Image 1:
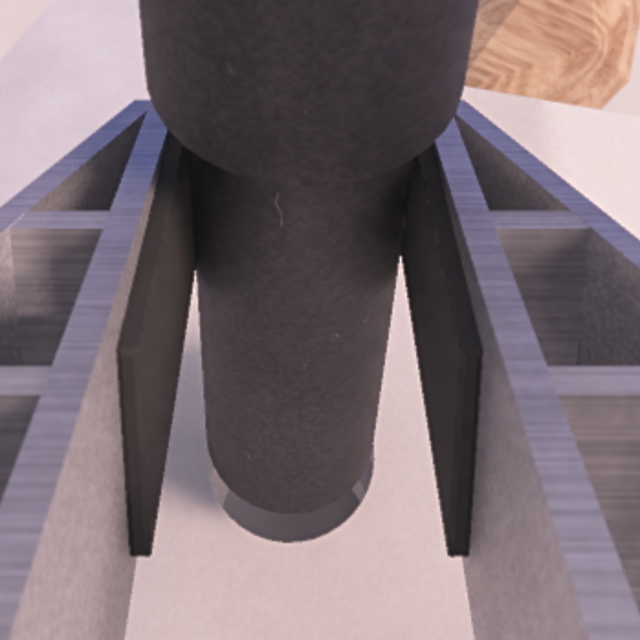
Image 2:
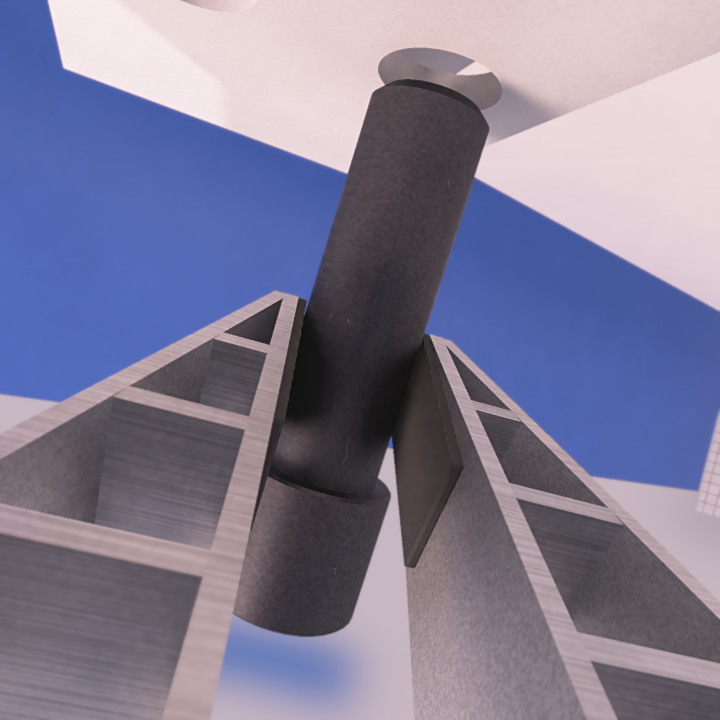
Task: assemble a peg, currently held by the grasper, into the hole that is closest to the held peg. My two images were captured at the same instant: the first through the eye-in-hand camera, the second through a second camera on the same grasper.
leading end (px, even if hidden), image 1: (290, 437)
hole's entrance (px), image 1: (290, 454)
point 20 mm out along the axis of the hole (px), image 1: (285, 382)
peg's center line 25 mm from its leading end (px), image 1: (294, 326)
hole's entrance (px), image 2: (439, 83)
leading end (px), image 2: (433, 103)
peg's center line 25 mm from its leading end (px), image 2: (388, 247)
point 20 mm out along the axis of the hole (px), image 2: (410, 200)
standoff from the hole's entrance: 3.2 mm
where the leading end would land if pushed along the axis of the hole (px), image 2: (437, 85)
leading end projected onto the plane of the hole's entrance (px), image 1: (290, 447)
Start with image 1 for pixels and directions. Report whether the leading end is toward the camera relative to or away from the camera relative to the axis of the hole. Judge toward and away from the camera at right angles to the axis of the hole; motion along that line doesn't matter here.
away
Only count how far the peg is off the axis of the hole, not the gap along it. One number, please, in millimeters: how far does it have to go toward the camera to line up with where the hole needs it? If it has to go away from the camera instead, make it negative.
+0.9 mm
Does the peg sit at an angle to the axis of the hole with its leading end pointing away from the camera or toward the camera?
toward
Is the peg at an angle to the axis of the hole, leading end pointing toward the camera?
yes
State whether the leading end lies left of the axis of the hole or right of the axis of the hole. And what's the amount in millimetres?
0.1 mm right
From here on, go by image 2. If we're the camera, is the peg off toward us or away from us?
away from us
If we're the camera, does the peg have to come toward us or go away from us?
toward us
